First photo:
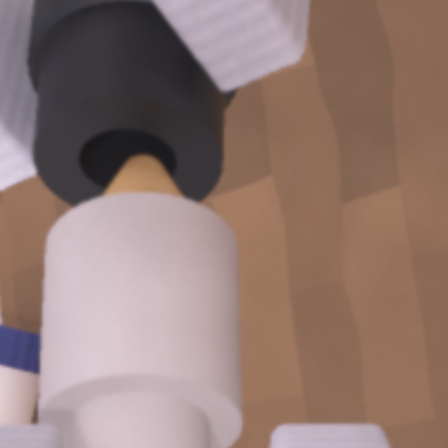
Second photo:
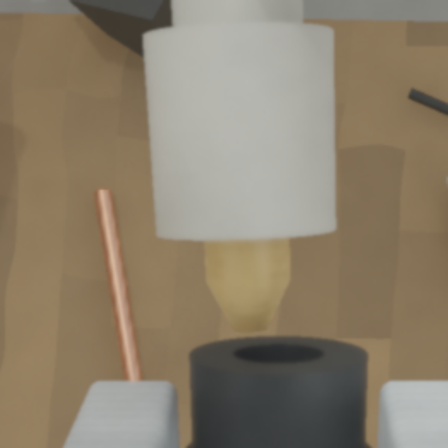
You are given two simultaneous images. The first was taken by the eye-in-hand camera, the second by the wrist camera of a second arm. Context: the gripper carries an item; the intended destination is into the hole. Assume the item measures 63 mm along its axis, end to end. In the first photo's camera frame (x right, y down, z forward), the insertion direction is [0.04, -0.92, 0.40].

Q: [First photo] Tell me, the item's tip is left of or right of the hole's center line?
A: Right
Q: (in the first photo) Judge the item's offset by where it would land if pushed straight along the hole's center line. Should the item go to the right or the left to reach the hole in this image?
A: The left
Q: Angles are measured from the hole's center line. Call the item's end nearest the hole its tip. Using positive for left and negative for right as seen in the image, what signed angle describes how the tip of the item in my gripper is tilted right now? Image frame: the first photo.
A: 2°
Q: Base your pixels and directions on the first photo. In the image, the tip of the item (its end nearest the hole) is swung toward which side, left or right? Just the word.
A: left
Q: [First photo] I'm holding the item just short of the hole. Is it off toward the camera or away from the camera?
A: It's off toward the camera.
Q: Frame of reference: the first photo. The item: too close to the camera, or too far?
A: Too close
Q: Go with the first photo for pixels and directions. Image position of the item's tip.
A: (143, 167)
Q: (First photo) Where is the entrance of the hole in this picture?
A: (127, 162)
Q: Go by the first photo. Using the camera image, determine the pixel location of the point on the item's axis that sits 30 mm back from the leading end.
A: (140, 430)
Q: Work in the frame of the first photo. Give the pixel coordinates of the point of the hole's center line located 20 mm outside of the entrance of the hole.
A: (117, 326)
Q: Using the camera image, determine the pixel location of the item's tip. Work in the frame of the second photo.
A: (250, 329)
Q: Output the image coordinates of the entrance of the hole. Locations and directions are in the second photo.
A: (278, 353)
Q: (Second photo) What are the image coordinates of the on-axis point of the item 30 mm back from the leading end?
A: (238, 28)
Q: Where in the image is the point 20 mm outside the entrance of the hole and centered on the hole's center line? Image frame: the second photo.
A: (278, 164)
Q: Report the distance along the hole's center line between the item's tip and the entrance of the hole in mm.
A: 2.9 mm
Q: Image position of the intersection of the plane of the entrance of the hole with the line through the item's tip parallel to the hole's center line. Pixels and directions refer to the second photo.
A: (250, 356)
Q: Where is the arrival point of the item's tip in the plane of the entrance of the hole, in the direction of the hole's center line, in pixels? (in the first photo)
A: (144, 144)
